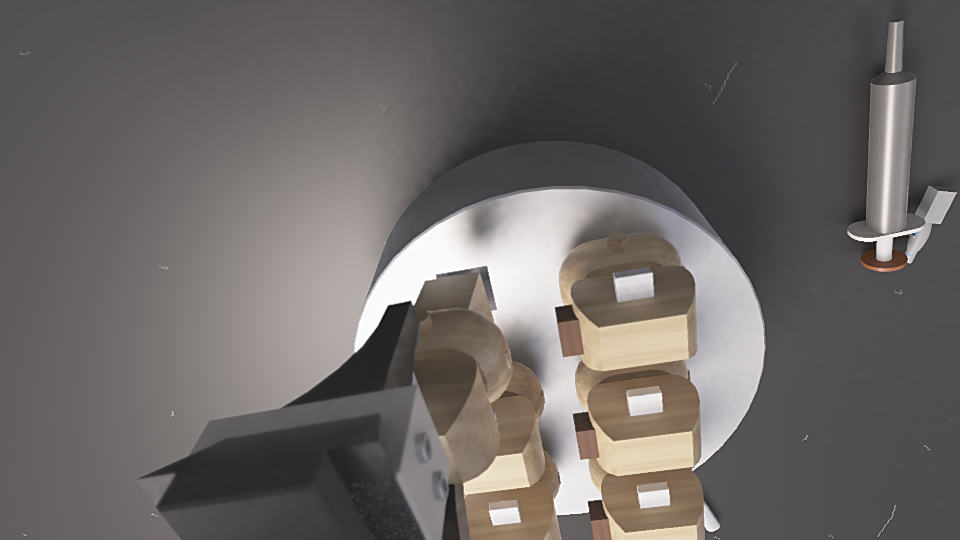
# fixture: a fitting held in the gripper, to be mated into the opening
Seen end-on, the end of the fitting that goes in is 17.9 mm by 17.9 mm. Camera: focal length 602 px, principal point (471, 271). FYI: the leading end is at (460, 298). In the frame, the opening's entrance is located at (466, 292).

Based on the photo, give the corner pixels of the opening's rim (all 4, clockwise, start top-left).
(435, 274), (487, 265), (497, 310), (447, 318)
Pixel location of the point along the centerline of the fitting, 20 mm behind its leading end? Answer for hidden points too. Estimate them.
(447, 337)
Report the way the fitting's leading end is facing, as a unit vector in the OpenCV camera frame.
[0.17, -0.52, 0.84]
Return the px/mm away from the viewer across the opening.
2.5
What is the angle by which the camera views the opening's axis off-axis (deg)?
31
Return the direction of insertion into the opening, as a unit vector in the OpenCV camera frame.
[0.03, -0.48, 0.88]
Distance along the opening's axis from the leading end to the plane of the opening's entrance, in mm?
18 mm
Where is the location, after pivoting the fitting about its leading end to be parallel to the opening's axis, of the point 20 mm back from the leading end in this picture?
(456, 335)
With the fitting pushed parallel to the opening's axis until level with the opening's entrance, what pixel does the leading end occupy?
(462, 271)
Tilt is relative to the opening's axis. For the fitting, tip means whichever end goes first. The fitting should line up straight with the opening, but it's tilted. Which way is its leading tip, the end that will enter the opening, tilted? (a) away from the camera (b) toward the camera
b
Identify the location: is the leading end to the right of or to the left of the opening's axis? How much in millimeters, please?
2 mm left
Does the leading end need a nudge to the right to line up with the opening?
Yes
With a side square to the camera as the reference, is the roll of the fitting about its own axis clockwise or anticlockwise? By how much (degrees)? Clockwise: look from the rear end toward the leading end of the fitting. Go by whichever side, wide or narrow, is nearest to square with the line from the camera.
31° anticlockwise
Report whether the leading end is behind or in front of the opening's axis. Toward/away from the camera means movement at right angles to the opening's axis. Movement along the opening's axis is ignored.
In front
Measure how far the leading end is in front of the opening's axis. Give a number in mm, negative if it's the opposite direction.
8
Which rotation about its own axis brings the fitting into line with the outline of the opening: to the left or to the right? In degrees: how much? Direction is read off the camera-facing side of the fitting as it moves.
3° right
